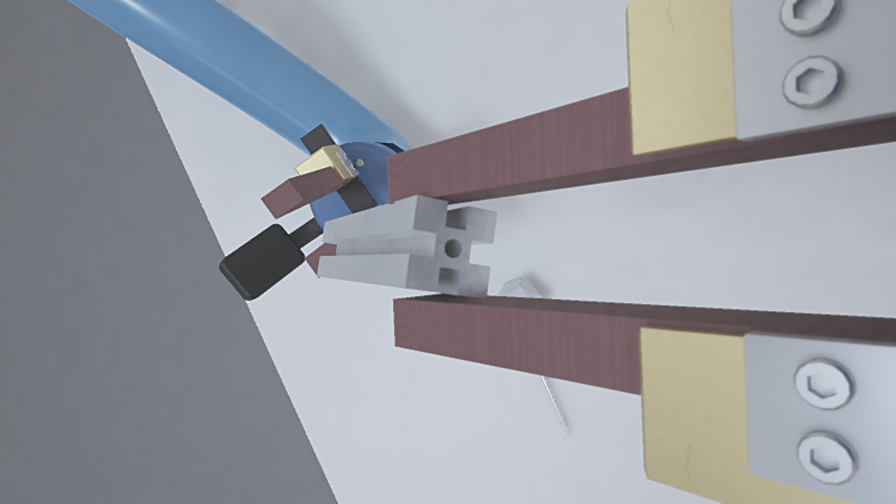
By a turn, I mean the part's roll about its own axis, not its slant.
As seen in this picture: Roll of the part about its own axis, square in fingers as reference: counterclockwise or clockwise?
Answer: Clockwise
